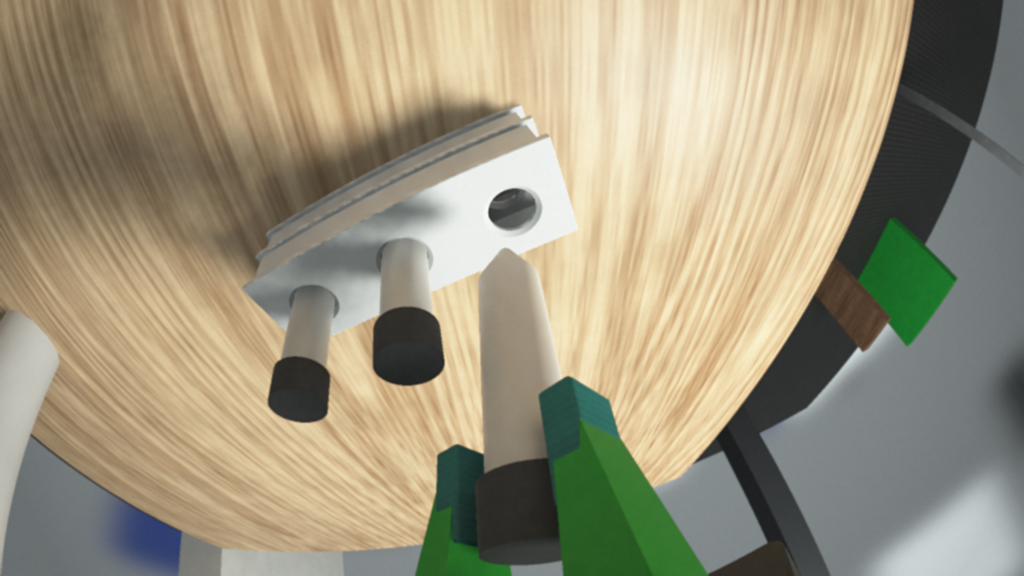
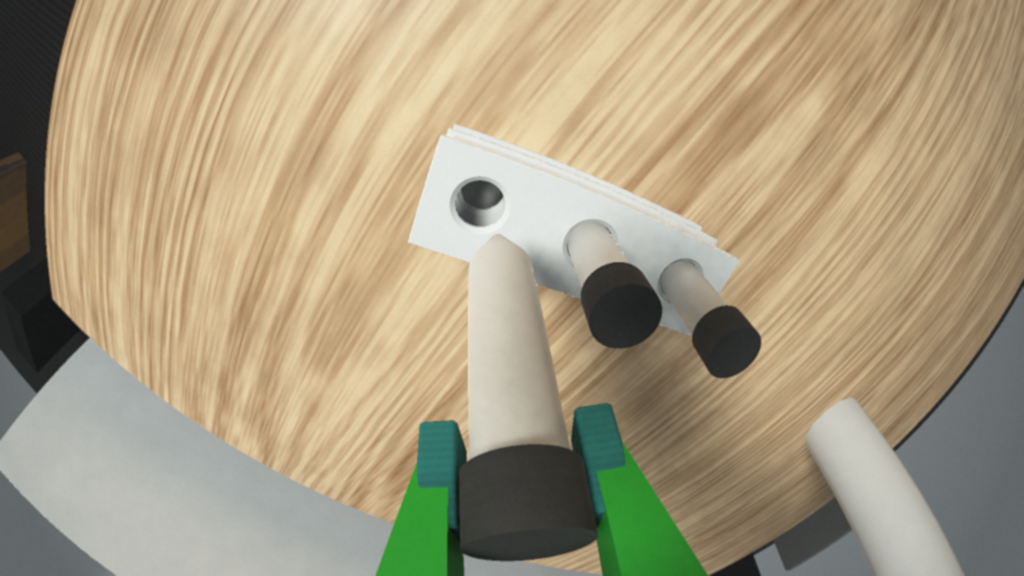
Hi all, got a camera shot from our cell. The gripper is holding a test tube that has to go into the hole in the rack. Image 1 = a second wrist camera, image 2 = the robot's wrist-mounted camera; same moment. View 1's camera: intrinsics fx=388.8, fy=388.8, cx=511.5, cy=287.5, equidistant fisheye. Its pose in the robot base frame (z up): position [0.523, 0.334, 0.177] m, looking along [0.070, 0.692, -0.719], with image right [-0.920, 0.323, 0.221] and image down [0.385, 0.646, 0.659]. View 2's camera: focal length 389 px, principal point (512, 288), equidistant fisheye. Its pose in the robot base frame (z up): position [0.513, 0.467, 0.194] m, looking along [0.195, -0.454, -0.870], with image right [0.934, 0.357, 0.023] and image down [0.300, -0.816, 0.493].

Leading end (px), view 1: (505, 253)
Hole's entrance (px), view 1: (513, 212)
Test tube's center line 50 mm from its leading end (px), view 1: (519, 363)
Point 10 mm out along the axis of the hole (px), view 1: (519, 225)
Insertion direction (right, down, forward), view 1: [-0.22, -0.66, 0.72]
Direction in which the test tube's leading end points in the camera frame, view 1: [-0.08, -0.62, 0.78]
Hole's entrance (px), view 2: (479, 205)
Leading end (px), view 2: (497, 239)
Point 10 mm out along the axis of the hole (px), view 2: (478, 214)
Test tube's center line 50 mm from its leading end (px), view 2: (508, 348)
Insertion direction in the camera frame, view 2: [-0.02, -0.49, 0.87]
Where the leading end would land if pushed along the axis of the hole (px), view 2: (498, 216)
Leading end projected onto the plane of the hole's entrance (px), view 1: (492, 217)
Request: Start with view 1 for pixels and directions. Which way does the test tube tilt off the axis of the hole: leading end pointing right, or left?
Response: Right
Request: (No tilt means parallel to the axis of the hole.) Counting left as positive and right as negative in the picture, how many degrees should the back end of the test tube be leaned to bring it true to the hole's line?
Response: -6°
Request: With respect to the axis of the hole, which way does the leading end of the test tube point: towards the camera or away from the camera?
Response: Away
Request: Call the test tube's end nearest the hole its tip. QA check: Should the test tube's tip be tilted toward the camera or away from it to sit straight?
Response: The tip should be tilted 7° toward the camera.
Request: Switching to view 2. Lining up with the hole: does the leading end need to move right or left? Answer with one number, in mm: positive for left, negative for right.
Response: 7.6
